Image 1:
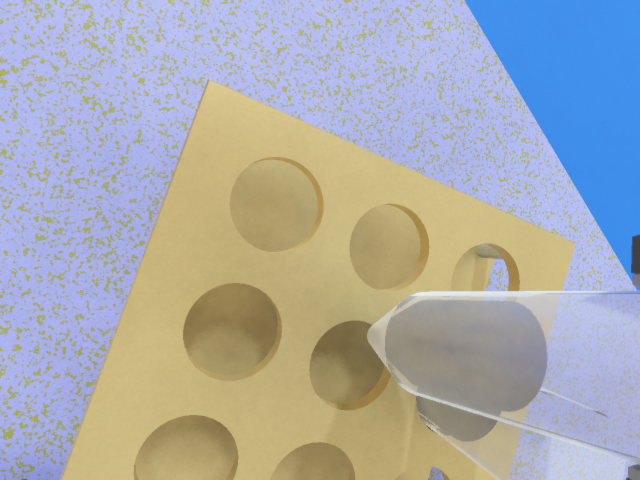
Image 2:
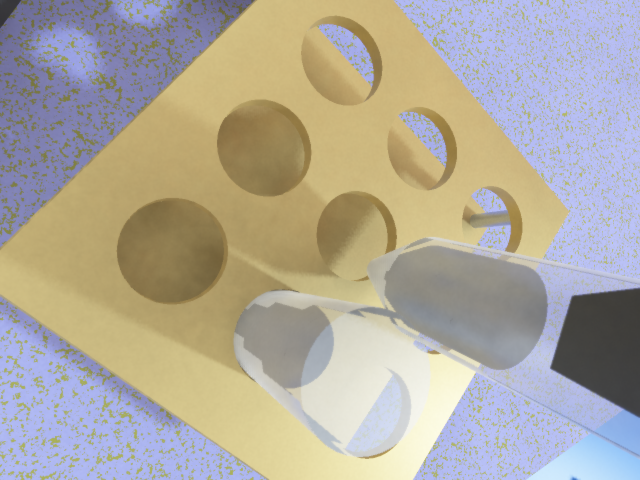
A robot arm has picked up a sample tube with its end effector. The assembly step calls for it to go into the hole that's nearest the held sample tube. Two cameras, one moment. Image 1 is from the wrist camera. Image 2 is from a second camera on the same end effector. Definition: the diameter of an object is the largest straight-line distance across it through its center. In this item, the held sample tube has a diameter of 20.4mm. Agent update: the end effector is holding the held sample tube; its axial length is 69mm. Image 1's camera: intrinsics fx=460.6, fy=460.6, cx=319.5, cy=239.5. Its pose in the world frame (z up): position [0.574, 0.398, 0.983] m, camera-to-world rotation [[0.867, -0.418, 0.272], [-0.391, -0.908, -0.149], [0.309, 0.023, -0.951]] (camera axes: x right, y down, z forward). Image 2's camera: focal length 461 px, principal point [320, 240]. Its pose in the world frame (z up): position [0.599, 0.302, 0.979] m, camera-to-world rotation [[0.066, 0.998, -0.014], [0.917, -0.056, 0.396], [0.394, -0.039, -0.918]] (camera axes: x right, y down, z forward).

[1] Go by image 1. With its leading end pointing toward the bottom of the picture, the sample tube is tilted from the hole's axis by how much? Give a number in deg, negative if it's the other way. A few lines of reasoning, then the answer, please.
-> Leading end at [376, 335]
50 mm back along its center line: [576, 365]
If it were straight, that would be at [538, 419]
The difference has a component of 45.9 px toward the top of the picture
At about 7.36 px/mm, that's 45.9 / 7.36 = 6.2 mm
Its tail end leans asin(6.2 / 50) = 7° that way, so its leading end points toward the bottom of the picture
Answer: 7
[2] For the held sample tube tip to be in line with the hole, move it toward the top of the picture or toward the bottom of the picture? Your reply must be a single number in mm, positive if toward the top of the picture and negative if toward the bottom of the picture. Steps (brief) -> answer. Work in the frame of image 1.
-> Leading end at [376, 335], hole at [352, 365]
Gap along the axis ≈ 0.6 mm
Pushed straight in, it lands at [375, 335]
Its miss has a component of 28.3 px toward the top of the picture
Scale that way ≈ 4.24 px/mm
Offset = 28.3 / 4.24 = 6.7 mm
Answer: -6.7
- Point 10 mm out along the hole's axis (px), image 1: [370, 378]
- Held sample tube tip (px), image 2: [375, 269]
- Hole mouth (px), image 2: [358, 236]
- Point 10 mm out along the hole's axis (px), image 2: [380, 233]
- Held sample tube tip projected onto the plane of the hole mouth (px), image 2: [374, 269]
